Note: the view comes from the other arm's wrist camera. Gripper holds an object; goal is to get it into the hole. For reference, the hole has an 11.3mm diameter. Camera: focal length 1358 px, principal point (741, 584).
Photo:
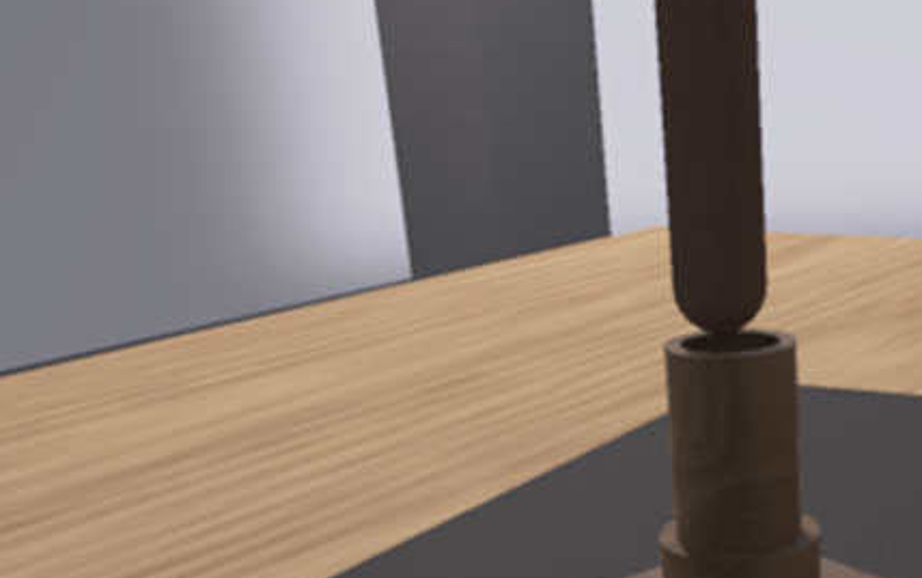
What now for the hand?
Shift the object 1 mm to the right and 2 mm nearer to the camera. Then slide it straight in.
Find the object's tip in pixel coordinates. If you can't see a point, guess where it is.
(722, 332)
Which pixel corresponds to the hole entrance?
(730, 341)
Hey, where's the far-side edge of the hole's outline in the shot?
(729, 331)
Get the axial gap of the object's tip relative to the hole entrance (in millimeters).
1
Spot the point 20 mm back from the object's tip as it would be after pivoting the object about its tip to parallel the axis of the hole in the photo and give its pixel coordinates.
(712, 145)
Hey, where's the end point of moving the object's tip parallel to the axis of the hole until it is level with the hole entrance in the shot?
(722, 338)
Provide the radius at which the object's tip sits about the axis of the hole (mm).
2
